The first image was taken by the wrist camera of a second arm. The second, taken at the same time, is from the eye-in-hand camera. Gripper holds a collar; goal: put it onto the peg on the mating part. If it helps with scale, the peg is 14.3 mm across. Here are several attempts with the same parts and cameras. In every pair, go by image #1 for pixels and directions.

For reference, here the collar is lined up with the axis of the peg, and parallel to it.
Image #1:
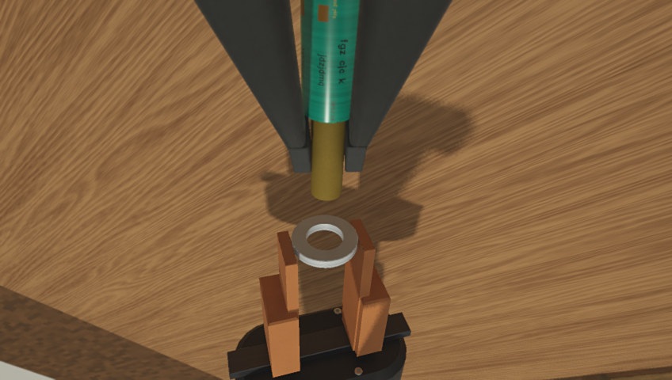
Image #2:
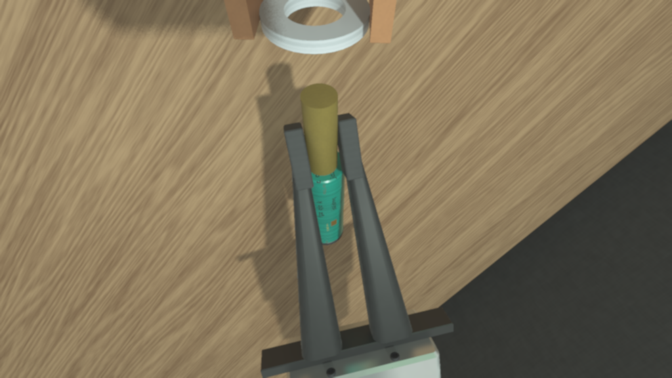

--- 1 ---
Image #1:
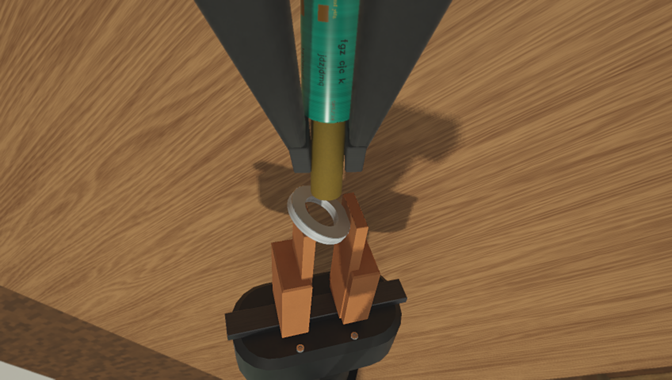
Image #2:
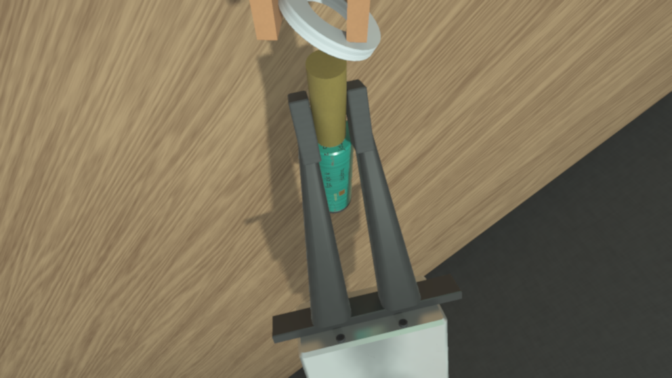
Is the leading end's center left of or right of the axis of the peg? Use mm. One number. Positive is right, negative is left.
-1.7
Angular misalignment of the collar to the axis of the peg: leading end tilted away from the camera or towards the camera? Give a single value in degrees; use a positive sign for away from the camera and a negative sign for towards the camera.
-1
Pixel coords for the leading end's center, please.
(322, 210)
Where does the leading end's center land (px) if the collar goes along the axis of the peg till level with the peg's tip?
(322, 187)
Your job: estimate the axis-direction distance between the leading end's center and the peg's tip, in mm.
14.2

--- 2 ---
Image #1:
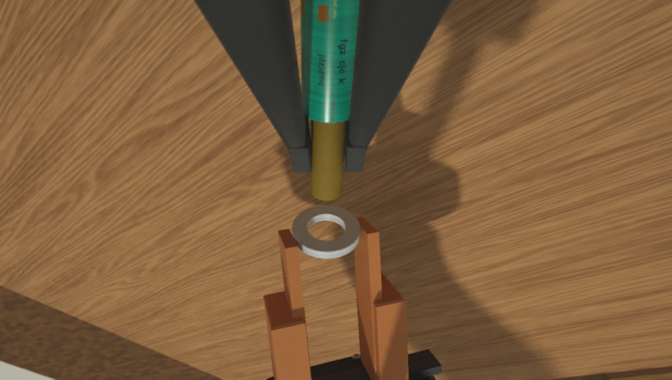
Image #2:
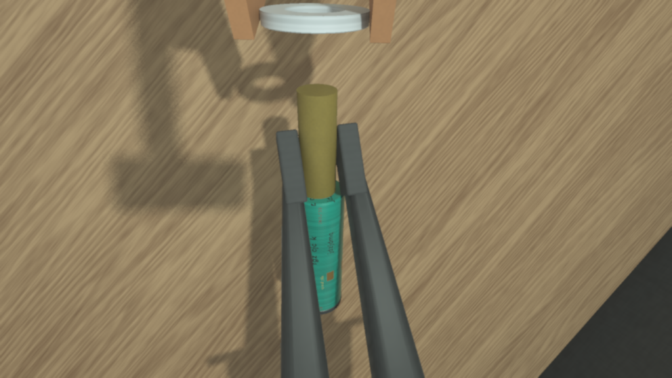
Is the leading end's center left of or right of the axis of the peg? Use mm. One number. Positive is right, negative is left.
0.6
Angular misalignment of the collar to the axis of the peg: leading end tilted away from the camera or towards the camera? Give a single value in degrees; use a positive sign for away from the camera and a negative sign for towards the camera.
0
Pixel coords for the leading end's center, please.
(326, 226)
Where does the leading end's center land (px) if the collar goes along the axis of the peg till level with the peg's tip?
(327, 193)
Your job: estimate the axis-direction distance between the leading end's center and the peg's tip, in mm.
21.0
